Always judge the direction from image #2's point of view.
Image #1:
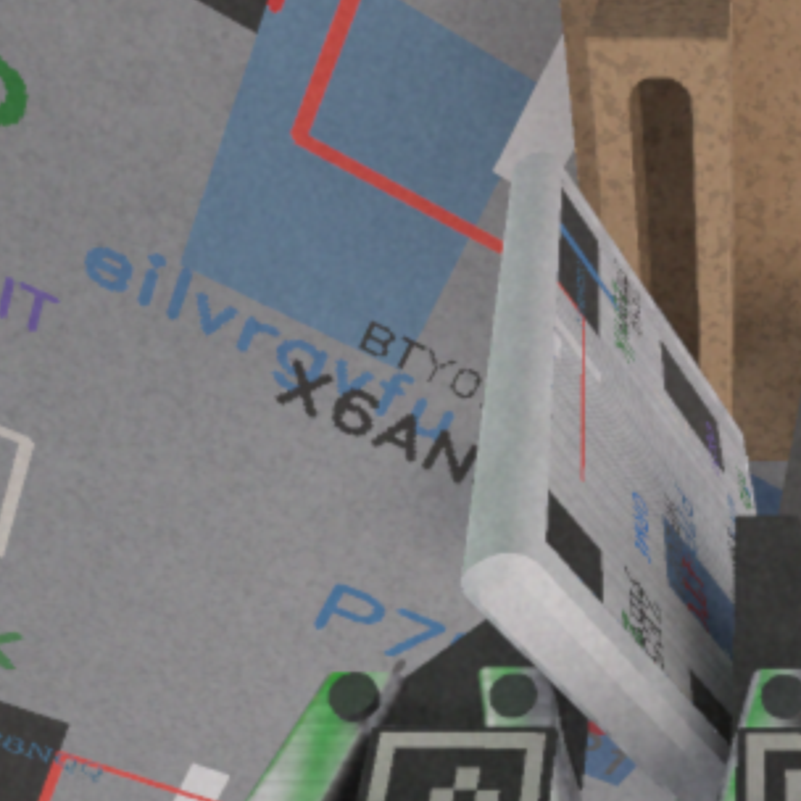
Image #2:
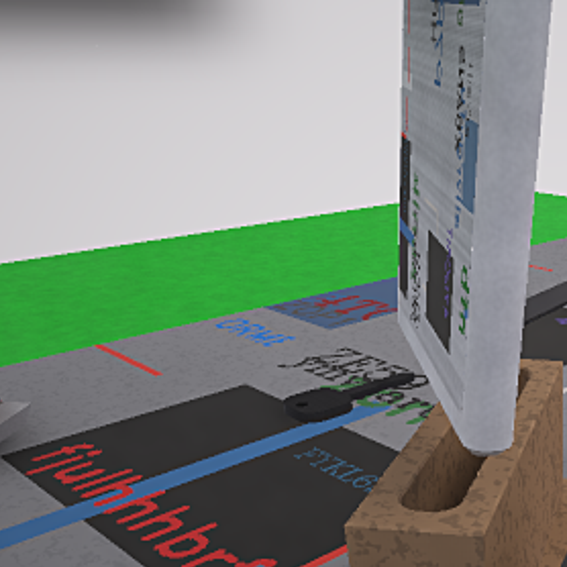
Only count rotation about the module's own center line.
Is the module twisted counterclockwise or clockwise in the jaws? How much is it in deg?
Counterclockwise, 28°
